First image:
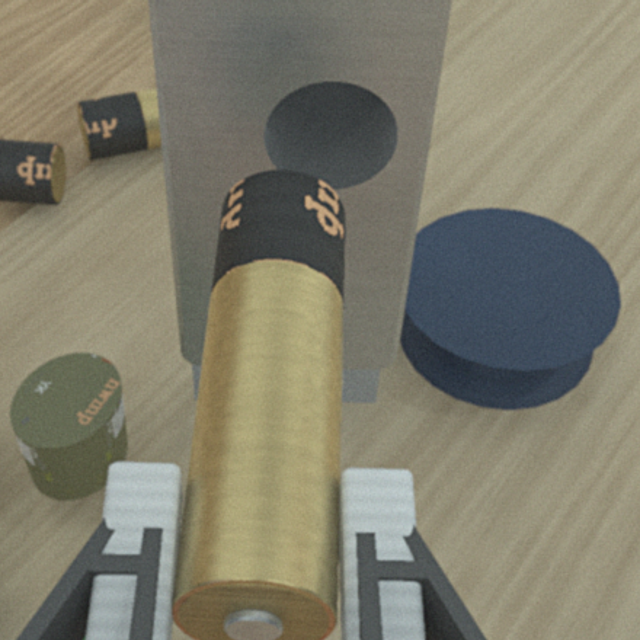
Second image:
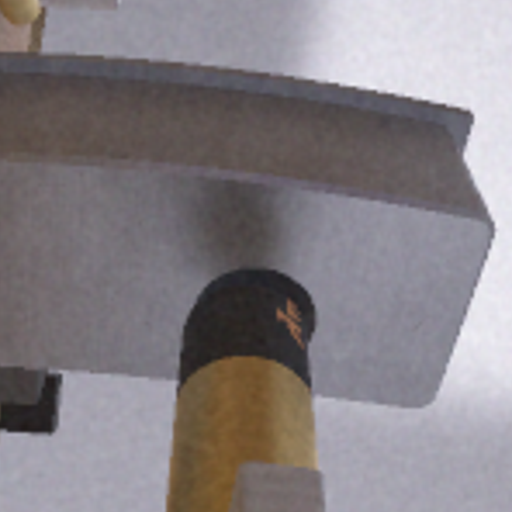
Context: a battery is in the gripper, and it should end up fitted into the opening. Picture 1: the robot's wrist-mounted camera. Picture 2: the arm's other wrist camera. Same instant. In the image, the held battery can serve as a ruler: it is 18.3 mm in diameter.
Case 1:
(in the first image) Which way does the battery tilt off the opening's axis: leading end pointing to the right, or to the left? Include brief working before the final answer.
Leading end at (283, 216)
50 mm back along its center line: (262, 504)
If it were straight, that would be at (278, 505)
The difference has a component of 16.6 px to the left
At about 8.47 px/mm, that's 16.6 / 8.47 = 2.0 mm
Its tail end leans asin(2.0 / 50) = 2° that way, so its leading end points to the right
So: right

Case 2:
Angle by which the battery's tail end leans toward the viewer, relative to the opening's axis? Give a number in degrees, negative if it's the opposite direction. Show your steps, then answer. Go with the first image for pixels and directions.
If it were straight, the battery would be seen about 42° from end-on
It's seen about 42° from end-on
Its tail end leans 42 - 42 = 0°
So: 0

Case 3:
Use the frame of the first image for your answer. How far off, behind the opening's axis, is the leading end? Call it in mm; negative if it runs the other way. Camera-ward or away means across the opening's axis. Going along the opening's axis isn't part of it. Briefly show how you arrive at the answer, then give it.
The first image: leading end at (283, 216), opening at (330, 138)
The second image: leading end at (244, 336), opening at (254, 320)
Let g be the gap along the axis, d the offset away from the first image's camera, and s the offset to the right in the first image
s ≈ -7.2 mm
In the first image it looks 11.0 mm out along the axis: 0.62 g + 0.79 d + 0.03 s = 11.0
In the second image it looks -1.4 mm across the axis (right is positive): -0.99 d - 0.11 s = -1.4
Solving: g = 15.3 mm, d = 2.2 mm
So: +2.2

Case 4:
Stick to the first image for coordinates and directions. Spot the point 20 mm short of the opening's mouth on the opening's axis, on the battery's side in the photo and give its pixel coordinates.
(333, 227)

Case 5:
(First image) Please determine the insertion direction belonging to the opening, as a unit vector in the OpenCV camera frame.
[0.00, -0.78, 0.62]

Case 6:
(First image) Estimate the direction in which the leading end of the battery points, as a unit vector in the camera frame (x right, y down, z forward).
[0.04, -0.78, 0.62]

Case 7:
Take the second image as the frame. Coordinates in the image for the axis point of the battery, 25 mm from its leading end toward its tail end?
(244, 444)

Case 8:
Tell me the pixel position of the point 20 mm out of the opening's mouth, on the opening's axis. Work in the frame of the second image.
(254, 395)

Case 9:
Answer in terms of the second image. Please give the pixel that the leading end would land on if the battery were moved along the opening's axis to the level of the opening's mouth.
(245, 282)

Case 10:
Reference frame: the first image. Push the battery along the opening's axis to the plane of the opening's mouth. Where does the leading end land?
(284, 150)
